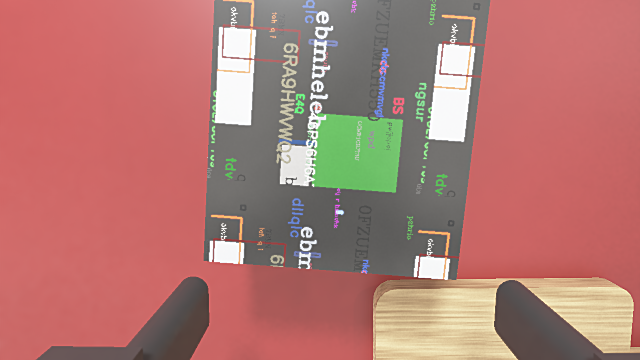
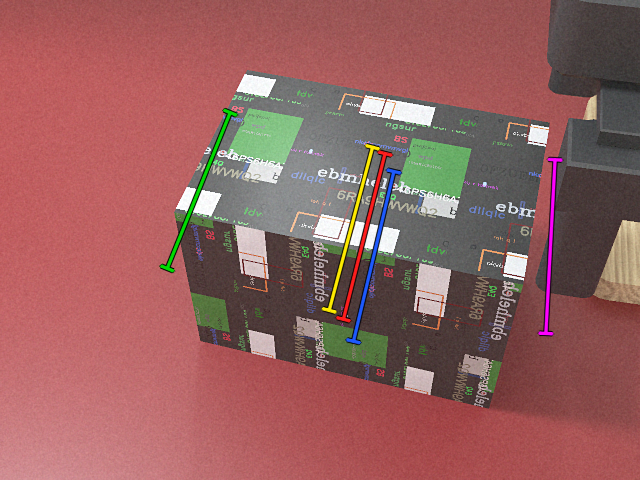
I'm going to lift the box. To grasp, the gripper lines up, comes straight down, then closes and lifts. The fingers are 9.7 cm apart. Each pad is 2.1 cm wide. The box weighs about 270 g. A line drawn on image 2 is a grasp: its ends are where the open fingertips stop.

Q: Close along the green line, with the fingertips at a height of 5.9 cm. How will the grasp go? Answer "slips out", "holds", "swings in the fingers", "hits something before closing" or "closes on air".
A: slips out
